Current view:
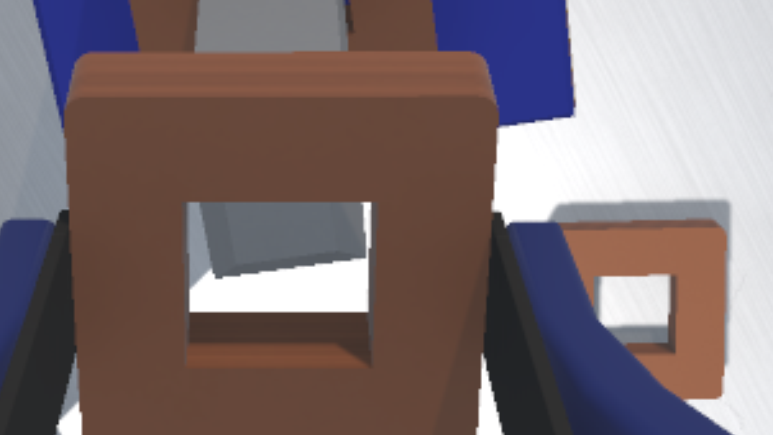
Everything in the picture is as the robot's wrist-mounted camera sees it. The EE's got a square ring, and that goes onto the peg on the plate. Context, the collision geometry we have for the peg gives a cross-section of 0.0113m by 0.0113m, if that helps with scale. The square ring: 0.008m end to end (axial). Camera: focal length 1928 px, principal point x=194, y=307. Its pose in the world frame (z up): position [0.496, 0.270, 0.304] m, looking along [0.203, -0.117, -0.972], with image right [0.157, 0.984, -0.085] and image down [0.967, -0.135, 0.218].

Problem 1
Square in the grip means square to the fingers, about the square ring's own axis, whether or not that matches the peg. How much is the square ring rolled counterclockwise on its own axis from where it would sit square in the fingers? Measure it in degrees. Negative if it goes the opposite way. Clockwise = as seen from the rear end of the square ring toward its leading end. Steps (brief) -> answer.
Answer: Across its leading end, its midline runs from x=82, y=233 to x=476, y=233
Square in the fingers, that would run from x=82, y=233 to x=476, y=233
So it's rolled about 0°
Answer: 0
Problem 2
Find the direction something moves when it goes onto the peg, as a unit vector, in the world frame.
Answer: [-0.30, 0.00, -0.95]
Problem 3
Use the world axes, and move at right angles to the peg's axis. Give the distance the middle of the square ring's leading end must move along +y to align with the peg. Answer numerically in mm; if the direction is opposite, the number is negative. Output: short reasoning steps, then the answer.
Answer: Move right ≈ 0.0 mm, along [0.14, 0.99, -0.04]
Move farther from the camera ≈ -0.3 mm, along [0.94, -0.15, -0.30]
y: 0.0 × 0.99 + -0.3 × -0.15 = 0.0 mm
Answer: 0.0
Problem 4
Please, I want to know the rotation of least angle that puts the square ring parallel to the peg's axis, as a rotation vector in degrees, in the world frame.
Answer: [0, 0, 0]
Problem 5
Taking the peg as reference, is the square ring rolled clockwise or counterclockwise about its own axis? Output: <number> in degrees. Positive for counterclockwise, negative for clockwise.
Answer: -9
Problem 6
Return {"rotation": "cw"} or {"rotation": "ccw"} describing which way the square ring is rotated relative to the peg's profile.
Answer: {"rotation": "cw"}
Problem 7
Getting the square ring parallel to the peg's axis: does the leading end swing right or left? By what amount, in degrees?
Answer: 0°
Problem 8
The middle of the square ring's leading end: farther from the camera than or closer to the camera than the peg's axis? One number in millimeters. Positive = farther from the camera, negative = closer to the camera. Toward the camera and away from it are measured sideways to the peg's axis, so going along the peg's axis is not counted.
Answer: 0.3
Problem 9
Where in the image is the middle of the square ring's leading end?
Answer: x=278, y=233
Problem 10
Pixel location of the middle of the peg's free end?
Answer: x=278, y=213
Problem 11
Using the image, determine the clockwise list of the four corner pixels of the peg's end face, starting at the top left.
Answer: x=219, y=174, x=322, y=159, x=337, y=251, x=236, y=265
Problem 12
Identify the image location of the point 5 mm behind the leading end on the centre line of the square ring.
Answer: x=279, y=268
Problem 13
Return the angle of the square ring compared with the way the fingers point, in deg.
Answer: 8°
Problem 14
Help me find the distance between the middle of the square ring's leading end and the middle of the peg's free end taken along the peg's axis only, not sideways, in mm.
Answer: 2.5 mm
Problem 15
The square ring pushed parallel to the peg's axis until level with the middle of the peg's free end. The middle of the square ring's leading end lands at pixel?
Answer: x=278, y=217
